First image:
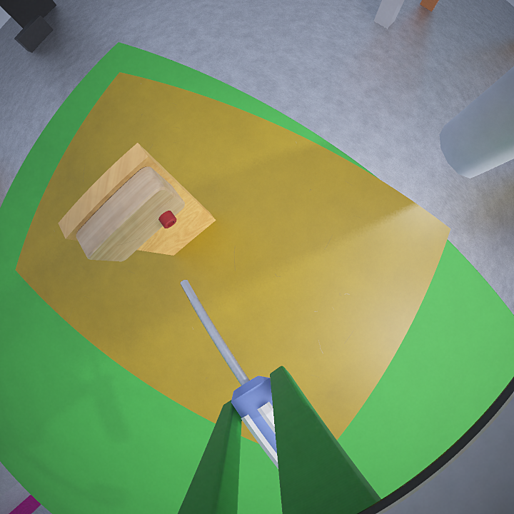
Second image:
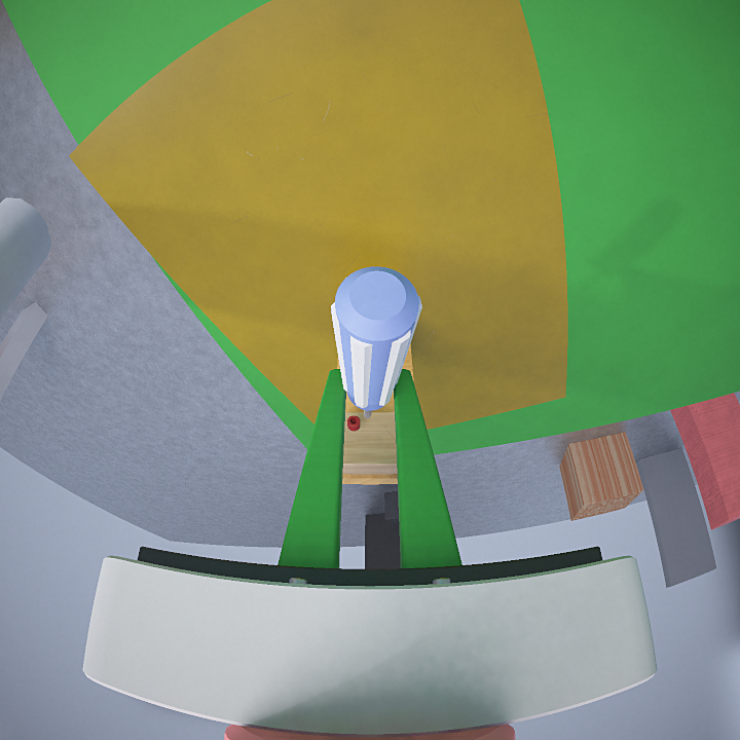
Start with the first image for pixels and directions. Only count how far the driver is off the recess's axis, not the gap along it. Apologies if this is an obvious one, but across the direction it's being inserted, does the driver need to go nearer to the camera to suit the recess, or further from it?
further
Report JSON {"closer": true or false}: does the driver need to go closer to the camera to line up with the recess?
{"closer": false}
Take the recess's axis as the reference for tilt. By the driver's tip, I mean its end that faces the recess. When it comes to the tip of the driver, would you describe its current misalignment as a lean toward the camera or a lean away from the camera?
Away
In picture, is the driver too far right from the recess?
No
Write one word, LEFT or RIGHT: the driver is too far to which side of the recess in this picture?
LEFT
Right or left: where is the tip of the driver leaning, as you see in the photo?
right
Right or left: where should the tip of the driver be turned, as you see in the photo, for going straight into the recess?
left
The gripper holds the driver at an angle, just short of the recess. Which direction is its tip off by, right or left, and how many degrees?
Right, 5.9 degrees
